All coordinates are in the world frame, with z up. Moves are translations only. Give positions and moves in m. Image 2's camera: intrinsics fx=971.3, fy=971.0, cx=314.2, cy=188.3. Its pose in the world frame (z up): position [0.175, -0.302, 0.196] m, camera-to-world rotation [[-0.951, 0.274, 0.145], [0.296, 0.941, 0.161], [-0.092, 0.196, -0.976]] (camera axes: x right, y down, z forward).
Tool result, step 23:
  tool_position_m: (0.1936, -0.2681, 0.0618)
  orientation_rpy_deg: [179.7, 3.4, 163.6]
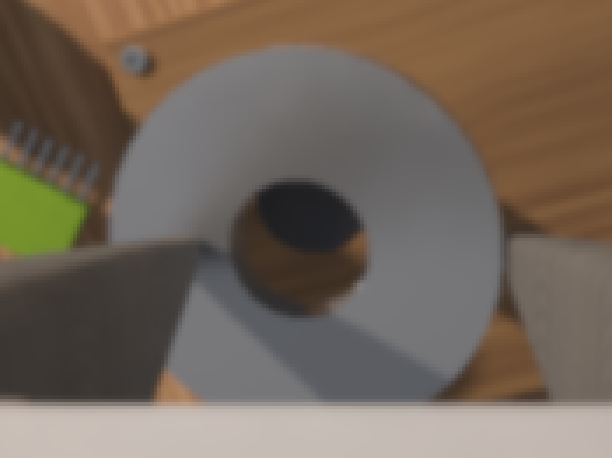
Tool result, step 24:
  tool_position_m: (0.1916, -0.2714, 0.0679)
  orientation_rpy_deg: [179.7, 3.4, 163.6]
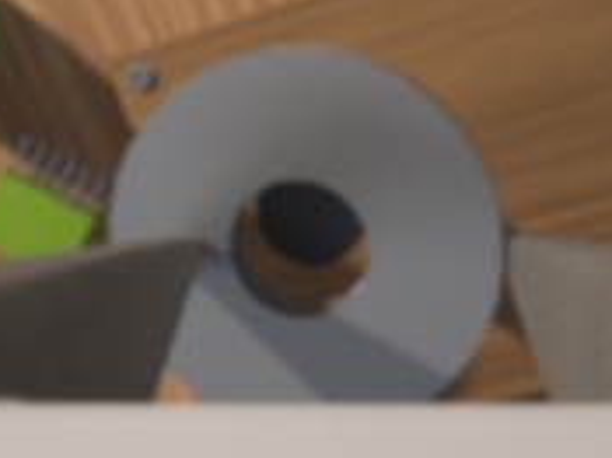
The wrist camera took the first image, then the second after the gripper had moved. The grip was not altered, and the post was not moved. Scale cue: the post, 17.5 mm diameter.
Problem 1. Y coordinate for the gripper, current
-0.2714
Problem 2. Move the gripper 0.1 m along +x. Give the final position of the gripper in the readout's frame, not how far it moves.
(0.2916, -0.2714, 0.0679)
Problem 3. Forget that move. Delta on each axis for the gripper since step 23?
(-0.0020, -0.0033, 0.0061)
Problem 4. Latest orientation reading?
[179.7, 3.4, 163.6]
